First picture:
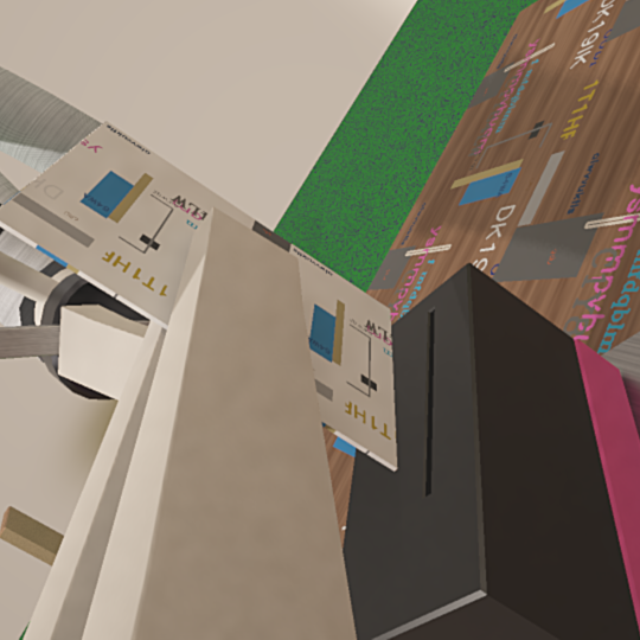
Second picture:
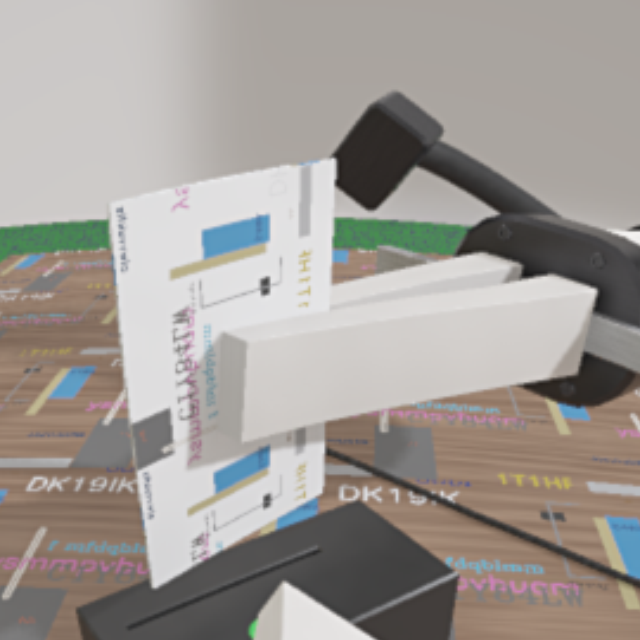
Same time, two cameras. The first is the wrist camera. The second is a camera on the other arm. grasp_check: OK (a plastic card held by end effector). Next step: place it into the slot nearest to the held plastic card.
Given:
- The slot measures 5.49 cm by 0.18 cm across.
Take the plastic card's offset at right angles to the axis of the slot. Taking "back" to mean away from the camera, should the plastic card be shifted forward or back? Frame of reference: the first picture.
back
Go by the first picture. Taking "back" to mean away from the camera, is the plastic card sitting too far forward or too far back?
too far forward
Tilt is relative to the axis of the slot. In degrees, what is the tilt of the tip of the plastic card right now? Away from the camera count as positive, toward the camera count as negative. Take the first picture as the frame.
-3°
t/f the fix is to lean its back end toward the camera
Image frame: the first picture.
true
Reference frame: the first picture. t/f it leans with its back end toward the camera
false
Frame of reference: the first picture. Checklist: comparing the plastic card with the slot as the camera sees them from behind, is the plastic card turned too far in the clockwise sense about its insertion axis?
No
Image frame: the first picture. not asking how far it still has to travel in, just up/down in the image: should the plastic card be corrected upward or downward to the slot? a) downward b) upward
b
